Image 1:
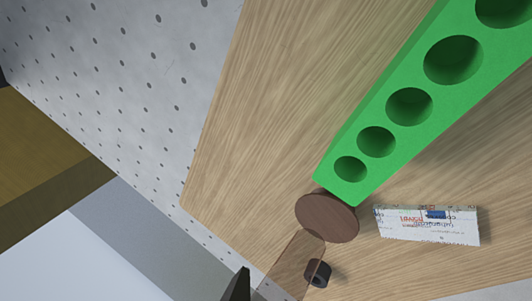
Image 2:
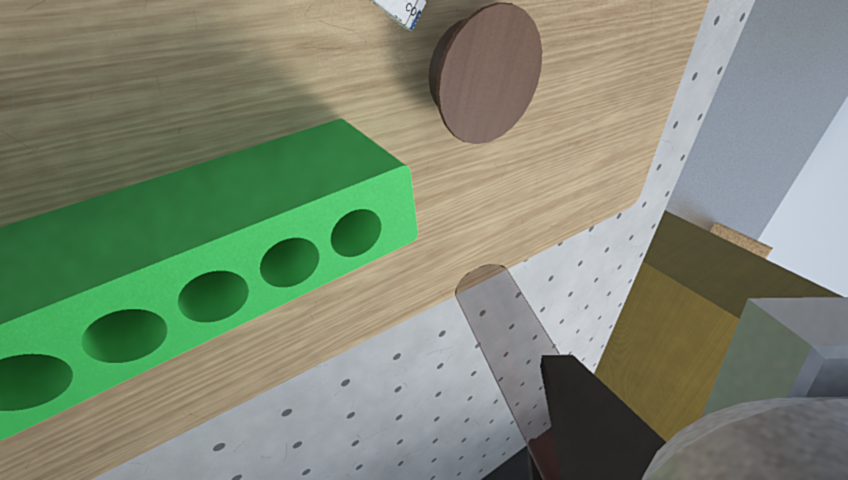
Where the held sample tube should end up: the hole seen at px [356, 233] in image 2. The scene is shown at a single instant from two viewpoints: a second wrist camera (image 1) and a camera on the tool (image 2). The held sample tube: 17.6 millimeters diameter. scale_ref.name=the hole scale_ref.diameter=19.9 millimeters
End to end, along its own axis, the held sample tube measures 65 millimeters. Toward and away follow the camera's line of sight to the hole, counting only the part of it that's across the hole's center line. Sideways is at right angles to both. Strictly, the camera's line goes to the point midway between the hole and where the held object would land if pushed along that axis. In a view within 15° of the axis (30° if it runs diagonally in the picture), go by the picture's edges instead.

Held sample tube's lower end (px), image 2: (480, 282)
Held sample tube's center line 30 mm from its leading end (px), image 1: (286, 282)
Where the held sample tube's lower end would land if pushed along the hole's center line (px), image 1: (334, 187)
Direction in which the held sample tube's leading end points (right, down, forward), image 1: [0.47, -0.27, 0.84]
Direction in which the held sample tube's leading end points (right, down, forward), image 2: [-0.33, -0.69, 0.64]
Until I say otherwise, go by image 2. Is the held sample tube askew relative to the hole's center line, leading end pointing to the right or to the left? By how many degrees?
Right, 16.7 degrees
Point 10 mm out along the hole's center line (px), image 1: (345, 179)
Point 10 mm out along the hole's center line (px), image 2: (369, 248)
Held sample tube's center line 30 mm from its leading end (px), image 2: (529, 371)
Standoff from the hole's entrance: 46.1 mm
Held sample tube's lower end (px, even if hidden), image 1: (310, 242)
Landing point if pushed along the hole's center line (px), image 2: (402, 212)
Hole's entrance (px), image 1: (350, 169)
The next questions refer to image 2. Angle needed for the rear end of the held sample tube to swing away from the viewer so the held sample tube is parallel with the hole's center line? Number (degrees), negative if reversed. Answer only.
-0.3
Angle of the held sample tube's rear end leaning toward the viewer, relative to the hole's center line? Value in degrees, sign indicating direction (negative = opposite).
-0.3
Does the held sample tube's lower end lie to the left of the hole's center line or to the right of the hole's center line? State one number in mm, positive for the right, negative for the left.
+17.4
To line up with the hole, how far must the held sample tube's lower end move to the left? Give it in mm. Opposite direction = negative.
+17.4
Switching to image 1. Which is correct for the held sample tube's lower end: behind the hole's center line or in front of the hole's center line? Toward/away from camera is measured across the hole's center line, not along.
Behind
